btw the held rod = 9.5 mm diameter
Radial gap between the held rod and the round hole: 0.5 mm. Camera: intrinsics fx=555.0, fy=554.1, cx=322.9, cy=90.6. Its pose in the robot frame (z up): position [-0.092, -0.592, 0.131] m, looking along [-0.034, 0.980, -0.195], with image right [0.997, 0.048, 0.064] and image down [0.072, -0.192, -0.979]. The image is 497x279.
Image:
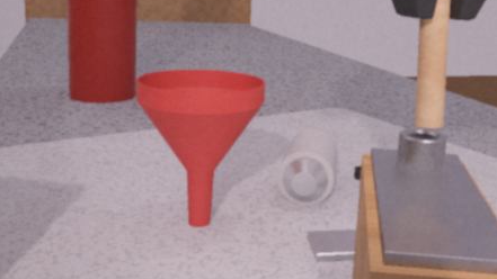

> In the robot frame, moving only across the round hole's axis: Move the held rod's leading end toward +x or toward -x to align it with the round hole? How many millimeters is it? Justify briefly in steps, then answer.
Move to the right ≈ -1.6 mm, along [0.99, -0.16, 0.00]
Move away from the viewer ≈ 2.3 mm, along [0.16, 0.99, 0.00]
x: -1.6 × 0.99 + 2.3 × 0.16 = -1.2 mm
Answer: 1.2 mm -x
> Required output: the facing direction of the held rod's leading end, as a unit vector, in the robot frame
[0.05, -0.04, -1.00]
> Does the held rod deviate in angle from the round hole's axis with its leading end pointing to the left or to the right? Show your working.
Leading end at (428, 124)
30 mm back along its center line: (433, 36)
If it were straight, that would be at (438, 36)
The difference has a component of 4.7 px to the left
At about 3.09 px/mm, that's 4.7 / 3.09 = 1.5 mm
Its tail end leans asin(1.5 / 30) = 3° that way, so its leading end points to the right
Answer: right
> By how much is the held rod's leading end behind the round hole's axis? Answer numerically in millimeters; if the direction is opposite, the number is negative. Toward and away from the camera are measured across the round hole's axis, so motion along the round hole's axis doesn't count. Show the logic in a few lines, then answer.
Leading end at (428, 124), round hole at (423, 134)
Gap along the axis ≈ 4.2 mm
Pushed straight in, it lands at (427, 136)
Its miss has a component of 1.7 px toward the viewer
Scale that way ≈ 0.75 px/mm
Offset = 1.7 / 0.75 = 2.3 mm
Answer: -2.3
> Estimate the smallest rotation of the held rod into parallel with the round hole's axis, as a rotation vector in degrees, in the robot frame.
[2, 3, 0]
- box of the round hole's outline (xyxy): [407, 130, 438, 138]
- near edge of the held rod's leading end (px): (428, 127)
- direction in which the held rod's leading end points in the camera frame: [-0.02, 0.99, 0.16]
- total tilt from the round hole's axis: 3 degrees
